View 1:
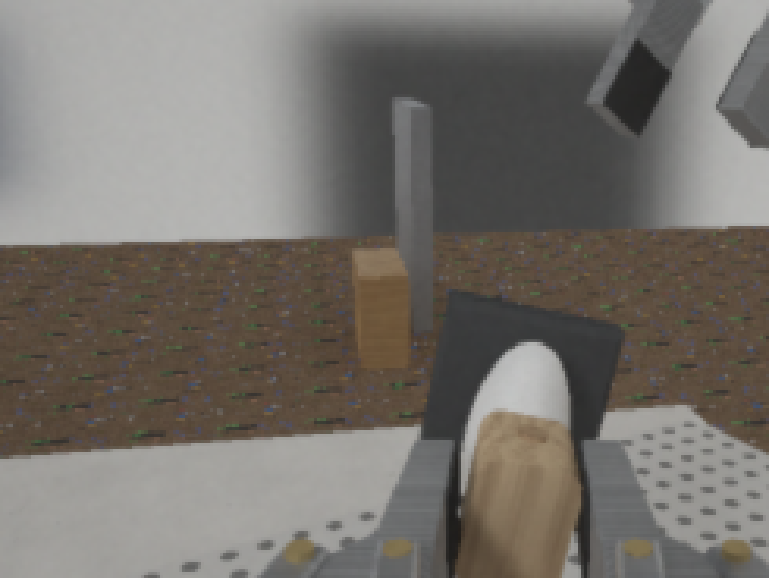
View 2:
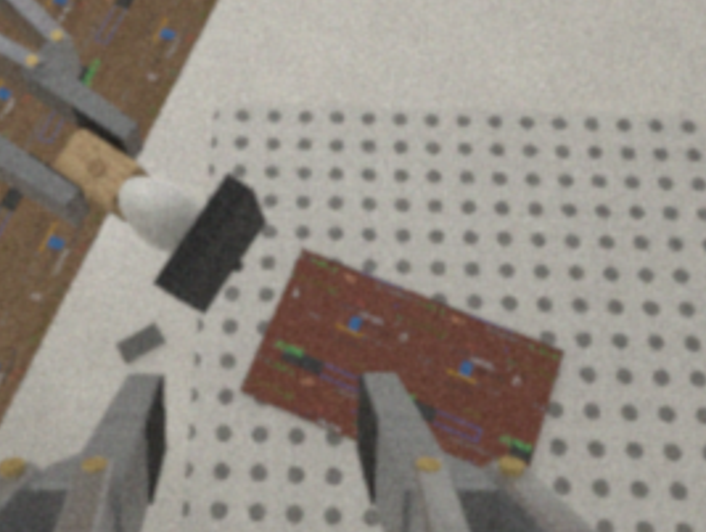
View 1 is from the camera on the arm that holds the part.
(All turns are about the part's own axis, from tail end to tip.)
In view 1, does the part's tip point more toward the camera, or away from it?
away
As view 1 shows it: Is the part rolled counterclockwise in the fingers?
no
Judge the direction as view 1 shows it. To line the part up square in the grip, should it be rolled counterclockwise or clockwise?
counterclockwise
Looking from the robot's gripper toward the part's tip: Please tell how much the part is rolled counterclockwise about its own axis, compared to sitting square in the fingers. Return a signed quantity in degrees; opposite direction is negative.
-13
